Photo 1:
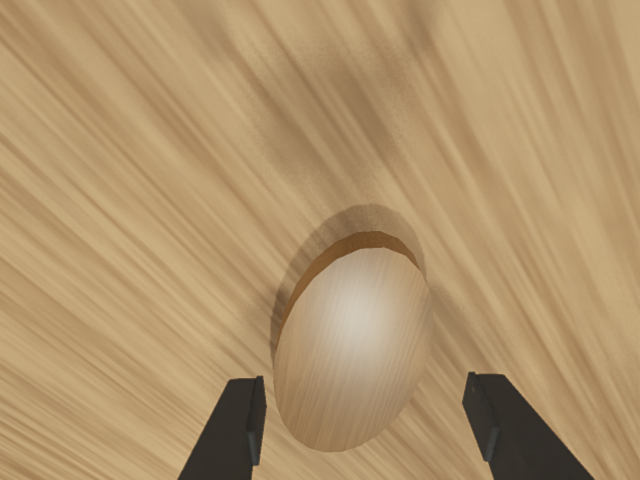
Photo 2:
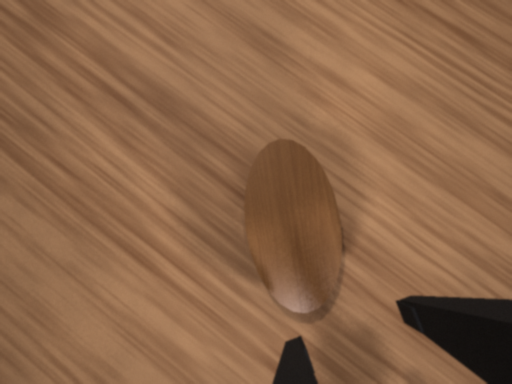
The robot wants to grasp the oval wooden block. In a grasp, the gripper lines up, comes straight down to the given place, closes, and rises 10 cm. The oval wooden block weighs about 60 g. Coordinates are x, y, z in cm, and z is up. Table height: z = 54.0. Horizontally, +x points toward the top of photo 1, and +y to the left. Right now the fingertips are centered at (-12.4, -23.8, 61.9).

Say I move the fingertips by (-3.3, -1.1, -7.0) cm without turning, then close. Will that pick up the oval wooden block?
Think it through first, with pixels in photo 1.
Open fingertips: (313, 315) and (426, 313)
Their height above the table: 0.8 cm
Way in: a finger hits the oval wooden block at (431, 331).
Answer: No.

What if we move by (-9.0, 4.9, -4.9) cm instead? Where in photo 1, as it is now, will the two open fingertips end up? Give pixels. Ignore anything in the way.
(184, 442) and (292, 440)
